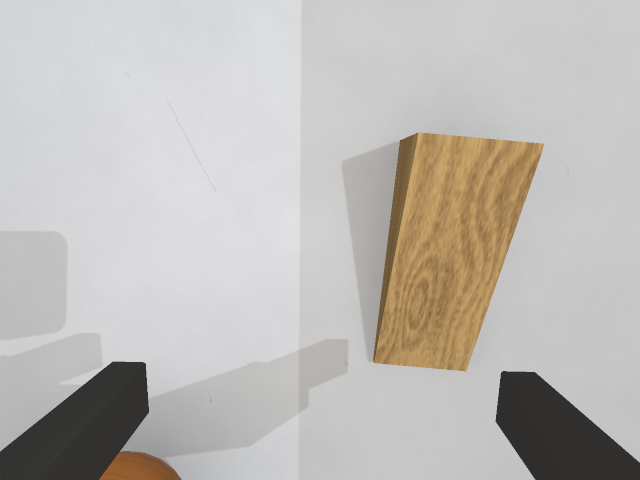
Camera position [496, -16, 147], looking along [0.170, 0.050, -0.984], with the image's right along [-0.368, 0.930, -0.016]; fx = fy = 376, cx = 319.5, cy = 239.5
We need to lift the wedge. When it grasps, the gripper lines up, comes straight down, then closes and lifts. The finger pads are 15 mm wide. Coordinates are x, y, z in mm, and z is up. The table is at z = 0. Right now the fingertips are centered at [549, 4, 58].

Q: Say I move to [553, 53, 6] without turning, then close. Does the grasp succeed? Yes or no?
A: No

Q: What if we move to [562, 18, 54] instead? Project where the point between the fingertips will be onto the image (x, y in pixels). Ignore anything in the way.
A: [352, 444]

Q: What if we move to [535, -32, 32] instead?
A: [231, 271]

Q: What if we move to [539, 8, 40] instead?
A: [345, 337]

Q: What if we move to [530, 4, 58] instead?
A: [349, 328]
